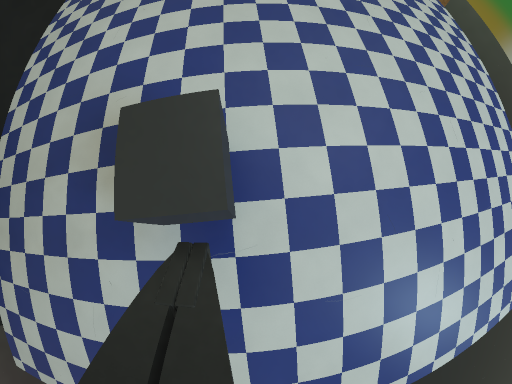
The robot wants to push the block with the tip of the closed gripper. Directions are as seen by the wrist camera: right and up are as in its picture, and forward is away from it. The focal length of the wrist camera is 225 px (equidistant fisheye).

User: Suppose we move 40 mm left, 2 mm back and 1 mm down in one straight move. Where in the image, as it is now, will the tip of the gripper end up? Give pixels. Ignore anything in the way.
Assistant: (126, 250)

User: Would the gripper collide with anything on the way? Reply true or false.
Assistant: false
